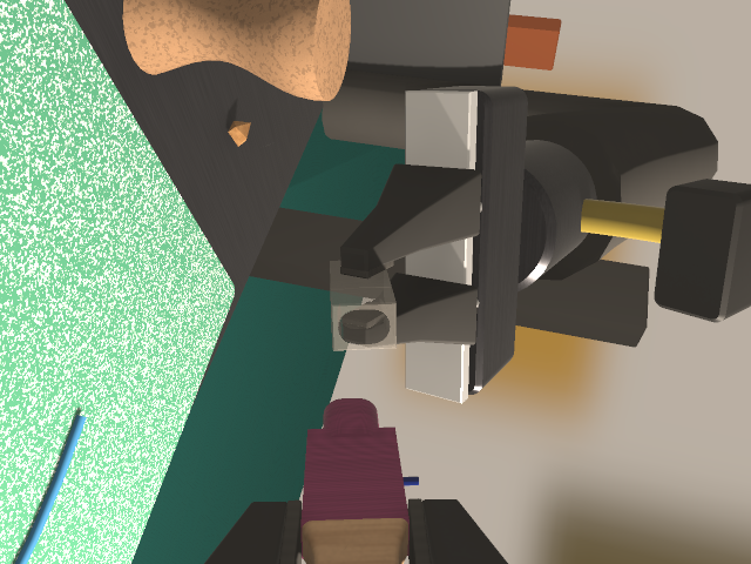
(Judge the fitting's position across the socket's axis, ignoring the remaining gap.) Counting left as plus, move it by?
-5.2 mm
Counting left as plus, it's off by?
5.2 mm
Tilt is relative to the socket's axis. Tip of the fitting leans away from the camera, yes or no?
No
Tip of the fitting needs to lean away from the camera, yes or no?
Yes
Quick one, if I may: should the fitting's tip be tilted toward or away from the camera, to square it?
Away
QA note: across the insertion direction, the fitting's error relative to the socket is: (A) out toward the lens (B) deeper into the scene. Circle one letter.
B
